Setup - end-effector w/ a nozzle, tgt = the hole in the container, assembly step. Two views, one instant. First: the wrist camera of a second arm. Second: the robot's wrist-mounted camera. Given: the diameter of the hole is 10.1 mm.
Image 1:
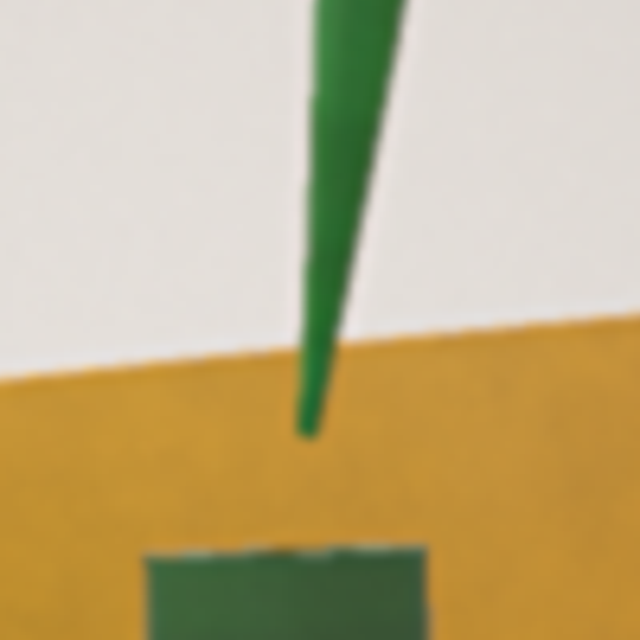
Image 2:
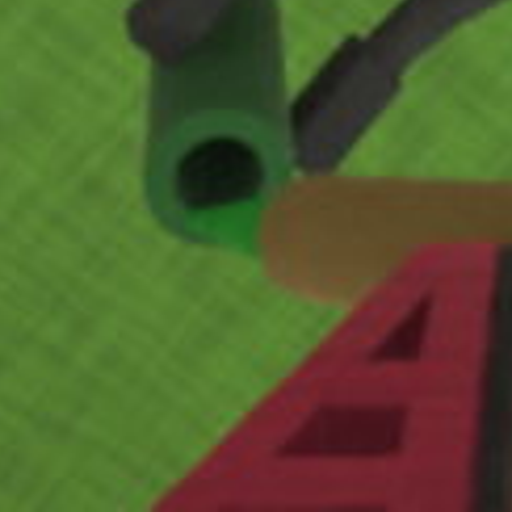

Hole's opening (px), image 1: (285, 550)
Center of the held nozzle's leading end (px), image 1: (307, 433)
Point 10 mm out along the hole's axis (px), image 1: (278, 380)
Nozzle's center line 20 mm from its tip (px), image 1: (347, 112)
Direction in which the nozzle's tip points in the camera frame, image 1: [-0.07, 0.88, 0.47]
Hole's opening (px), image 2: (219, 178)
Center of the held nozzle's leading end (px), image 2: (193, 219)
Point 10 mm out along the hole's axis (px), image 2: (220, 227)
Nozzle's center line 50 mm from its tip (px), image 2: (322, 236)
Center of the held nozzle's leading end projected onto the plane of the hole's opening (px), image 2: (193, 185)
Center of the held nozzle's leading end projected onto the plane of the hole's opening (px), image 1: (311, 548)

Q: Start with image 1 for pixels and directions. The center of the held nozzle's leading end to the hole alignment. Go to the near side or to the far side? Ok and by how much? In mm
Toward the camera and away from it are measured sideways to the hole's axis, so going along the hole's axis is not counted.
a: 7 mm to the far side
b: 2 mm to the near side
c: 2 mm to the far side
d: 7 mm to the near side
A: b

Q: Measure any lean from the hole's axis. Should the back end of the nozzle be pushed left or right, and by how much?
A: Left, 9°

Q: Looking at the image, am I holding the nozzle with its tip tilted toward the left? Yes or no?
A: Yes

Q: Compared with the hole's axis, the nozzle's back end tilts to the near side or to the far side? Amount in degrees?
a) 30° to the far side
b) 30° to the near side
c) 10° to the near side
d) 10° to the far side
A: b

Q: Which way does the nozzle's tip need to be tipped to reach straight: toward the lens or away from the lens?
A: Toward the lens, by 30°.

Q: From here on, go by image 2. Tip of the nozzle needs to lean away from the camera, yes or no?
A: No

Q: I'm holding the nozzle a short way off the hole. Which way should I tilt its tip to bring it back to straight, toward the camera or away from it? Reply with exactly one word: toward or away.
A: toward
